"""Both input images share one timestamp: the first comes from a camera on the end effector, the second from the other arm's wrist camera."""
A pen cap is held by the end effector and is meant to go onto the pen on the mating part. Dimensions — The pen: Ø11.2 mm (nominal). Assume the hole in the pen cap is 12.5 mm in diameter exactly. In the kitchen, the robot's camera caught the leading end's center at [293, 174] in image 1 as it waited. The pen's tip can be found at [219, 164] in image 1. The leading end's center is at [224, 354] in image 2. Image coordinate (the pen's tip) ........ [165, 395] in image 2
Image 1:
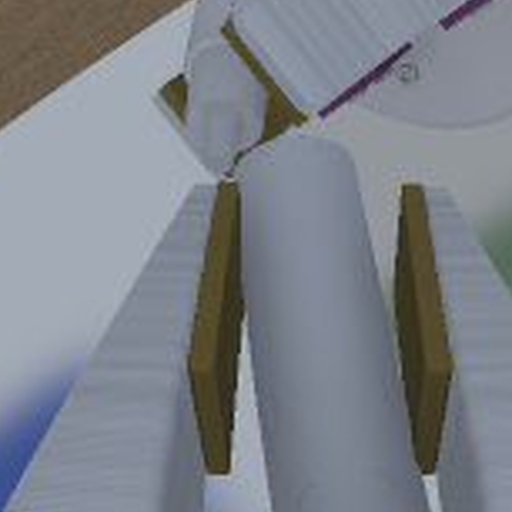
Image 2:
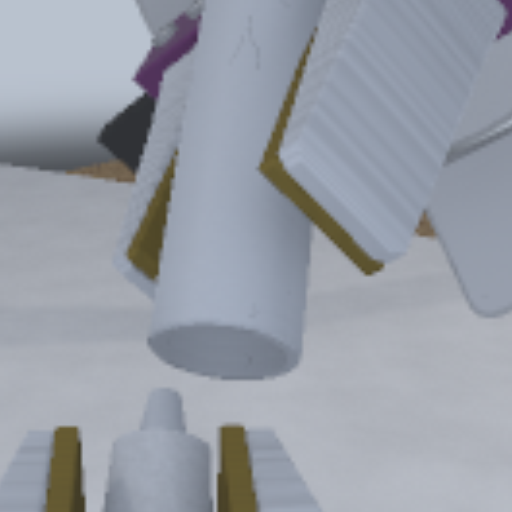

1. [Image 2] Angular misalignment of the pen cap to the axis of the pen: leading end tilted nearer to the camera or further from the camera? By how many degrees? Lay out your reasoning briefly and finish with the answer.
Leading end at [224, 354]
30 mm back along its center line: [254, 107]
If it were straight, that would be at [232, 127]
The difference has a component of 23.7 px nearer to the camera
At about 5.93 px/mm, that's 23.7 / 5.93 = 4.0 mm
Its tail end leans asin(4.0 / 30) = 8° that way, so its leading end points further from the camera
So: further, 8 degrees

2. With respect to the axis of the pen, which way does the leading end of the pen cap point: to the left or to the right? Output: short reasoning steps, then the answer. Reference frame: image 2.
Leading end at [224, 354]
30 mm back along its center line: [254, 107]
If it were straight, that would be at [232, 127]
The difference has a component of 19.2 px to the right
At about 8.78 px/mm, that's 19.2 / 8.78 = 2.2 mm
Its tail end leans asin(2.2 / 30) = 4° that way, so its leading end points to the left
So: left

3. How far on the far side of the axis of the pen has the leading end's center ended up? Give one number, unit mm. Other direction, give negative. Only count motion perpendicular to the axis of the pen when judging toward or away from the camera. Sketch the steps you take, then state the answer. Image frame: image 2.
Image 2: leading end at [224, 354], pen at [165, 395]
Image 1: leading end at [293, 174], pen at [219, 164]
Let g be the gap along the axis, d the offset away from image 2's camera, and s the offset to the right in image 2
s ≈ 5.8 mm
In image 2 it looks 4.4 mm out along the axis: 0.9 g - 0.44 d + 0.01 s = 4.4
In image 1 it looks 9.2 mm across the axis (right is positive): -0.86 d + 0.5 s = 9.2
Solving: g = 1.2 mm, d = -7.3 mm
So: -7.3

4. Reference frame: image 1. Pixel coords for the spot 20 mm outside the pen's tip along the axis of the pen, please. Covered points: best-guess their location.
[204, 308]

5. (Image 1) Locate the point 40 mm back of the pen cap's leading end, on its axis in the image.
[348, 500]

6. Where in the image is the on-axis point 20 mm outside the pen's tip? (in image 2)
[176, 239]

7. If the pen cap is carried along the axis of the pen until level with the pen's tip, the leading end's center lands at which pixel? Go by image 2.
[223, 365]

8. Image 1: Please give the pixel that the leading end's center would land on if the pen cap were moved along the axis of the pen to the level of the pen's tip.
[293, 166]

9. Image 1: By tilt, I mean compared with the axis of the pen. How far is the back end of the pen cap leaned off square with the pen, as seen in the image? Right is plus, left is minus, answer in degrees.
9°
